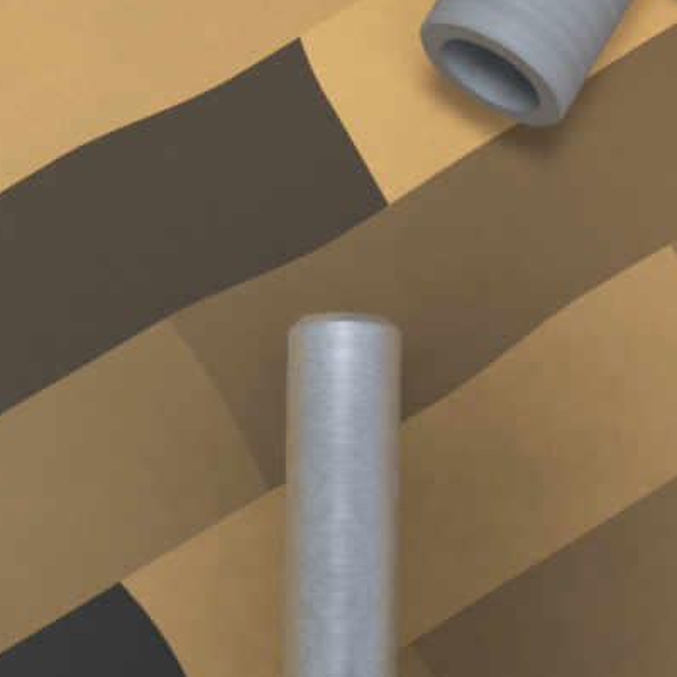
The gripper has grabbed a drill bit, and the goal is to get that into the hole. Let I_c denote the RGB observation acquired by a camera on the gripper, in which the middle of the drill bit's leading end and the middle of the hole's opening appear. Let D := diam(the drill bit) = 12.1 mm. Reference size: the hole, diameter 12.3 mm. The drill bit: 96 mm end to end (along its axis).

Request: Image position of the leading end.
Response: [344, 321]
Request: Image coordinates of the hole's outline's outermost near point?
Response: [501, 56]
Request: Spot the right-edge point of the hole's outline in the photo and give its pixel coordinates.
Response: [537, 107]
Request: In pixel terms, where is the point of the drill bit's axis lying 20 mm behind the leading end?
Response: [342, 508]
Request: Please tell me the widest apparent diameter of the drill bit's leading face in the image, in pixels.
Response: 90
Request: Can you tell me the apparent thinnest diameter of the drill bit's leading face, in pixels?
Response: 17
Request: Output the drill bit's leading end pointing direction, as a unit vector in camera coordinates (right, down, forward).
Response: [0.01, -1.00, 0.00]
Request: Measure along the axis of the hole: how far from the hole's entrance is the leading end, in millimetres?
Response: 31 mm
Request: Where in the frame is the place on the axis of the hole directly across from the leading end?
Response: [343, 323]
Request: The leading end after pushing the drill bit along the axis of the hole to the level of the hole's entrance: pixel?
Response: [492, 72]
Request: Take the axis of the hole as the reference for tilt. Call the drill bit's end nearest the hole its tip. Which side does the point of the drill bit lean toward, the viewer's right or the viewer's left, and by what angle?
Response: The viewer's left, 30°
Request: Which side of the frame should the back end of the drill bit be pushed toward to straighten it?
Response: Left
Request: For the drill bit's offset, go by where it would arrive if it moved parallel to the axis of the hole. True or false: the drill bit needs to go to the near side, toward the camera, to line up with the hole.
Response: False
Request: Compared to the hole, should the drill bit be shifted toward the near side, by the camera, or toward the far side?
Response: Toward the far side, 1 mm.
